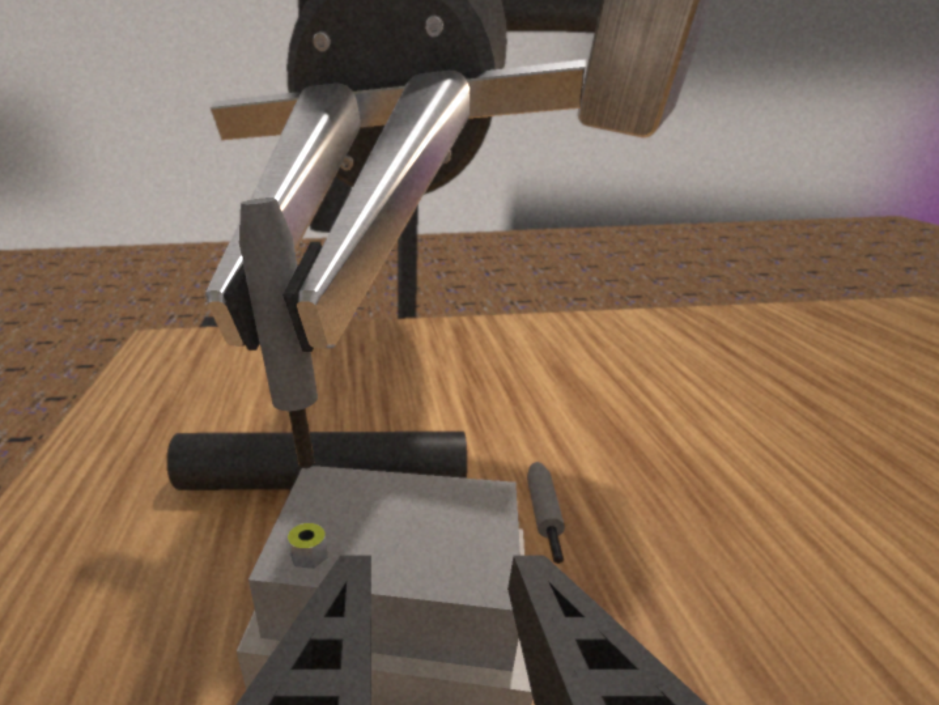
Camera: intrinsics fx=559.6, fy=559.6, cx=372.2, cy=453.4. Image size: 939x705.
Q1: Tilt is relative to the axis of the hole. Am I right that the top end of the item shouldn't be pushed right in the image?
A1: No
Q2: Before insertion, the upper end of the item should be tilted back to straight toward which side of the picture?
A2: Right
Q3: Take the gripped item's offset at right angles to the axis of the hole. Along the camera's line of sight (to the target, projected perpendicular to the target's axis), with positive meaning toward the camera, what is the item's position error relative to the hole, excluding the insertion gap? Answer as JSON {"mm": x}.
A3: {"mm": 0.9}
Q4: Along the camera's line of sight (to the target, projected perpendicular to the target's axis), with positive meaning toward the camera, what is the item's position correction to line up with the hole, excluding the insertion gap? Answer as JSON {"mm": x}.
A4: {"mm": -0.9}
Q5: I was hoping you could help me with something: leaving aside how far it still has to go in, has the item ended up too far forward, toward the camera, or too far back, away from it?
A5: forward
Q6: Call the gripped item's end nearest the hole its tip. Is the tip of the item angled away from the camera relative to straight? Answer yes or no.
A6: no
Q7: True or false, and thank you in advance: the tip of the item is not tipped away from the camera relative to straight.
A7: True
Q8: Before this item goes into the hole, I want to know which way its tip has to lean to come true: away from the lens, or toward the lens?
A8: Away from the lens
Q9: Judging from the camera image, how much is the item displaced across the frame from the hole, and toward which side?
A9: 2.2 mm toward the right
